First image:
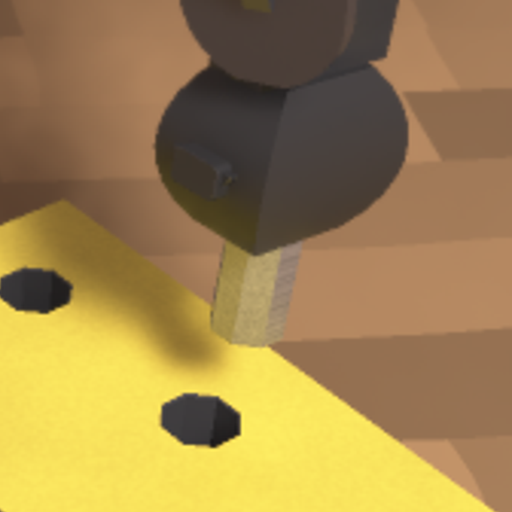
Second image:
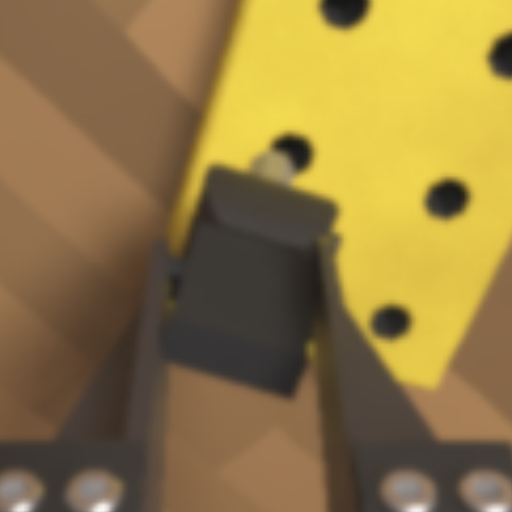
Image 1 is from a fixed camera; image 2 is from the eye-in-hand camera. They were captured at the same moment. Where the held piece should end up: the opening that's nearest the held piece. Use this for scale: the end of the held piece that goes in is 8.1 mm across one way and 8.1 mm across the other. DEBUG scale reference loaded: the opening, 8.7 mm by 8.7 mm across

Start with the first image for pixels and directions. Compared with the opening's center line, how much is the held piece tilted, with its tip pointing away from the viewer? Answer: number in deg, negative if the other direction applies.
-6.8

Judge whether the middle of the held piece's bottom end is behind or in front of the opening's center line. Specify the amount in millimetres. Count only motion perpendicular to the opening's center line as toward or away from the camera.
behind, 3.2 mm

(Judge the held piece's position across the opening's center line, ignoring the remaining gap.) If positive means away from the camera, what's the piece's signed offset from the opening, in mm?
+3.2 mm

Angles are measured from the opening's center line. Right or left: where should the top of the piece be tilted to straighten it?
left

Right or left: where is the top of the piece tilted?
right
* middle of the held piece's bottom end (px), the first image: (245, 328)
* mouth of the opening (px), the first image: (200, 419)
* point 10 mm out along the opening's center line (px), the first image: (210, 352)
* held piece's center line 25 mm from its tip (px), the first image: (285, 129)
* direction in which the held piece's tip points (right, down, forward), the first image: [-0.10, 0.85, 0.51]
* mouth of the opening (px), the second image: (290, 155)
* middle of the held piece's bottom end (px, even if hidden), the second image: (270, 171)
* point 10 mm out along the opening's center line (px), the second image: (293, 176)
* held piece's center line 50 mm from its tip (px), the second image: (240, 320)
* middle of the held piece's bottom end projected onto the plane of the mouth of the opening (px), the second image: (268, 146)
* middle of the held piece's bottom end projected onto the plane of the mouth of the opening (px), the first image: (233, 407)

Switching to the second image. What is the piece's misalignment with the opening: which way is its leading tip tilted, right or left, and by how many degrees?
Right, 7.1 degrees

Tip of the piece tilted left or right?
Right
